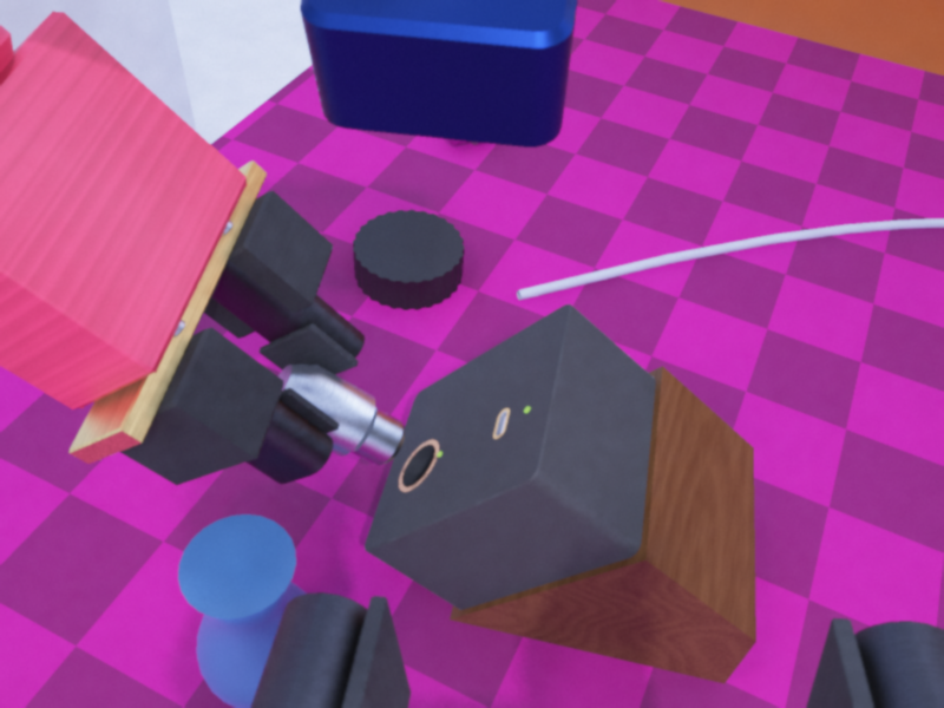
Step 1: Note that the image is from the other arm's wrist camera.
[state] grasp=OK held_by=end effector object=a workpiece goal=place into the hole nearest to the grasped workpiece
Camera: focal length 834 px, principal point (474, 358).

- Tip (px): (394, 445)
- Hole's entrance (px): (418, 465)
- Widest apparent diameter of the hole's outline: 50 px
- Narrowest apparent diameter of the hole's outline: 20 px
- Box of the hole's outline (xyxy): [402, 444, 435, 487]
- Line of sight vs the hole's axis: 66°
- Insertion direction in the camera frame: [0.72, 0.57, 0.39]
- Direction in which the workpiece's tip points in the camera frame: [0.77, 0.48, 0.42]
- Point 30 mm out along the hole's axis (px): (343, 412)
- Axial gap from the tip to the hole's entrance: 12.0 mm
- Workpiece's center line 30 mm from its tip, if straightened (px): (315, 390)
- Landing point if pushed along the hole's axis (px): (423, 466)
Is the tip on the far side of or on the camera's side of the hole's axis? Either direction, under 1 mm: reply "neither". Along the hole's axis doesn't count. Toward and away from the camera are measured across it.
Camera's side
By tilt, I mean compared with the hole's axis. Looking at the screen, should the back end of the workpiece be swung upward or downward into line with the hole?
upward
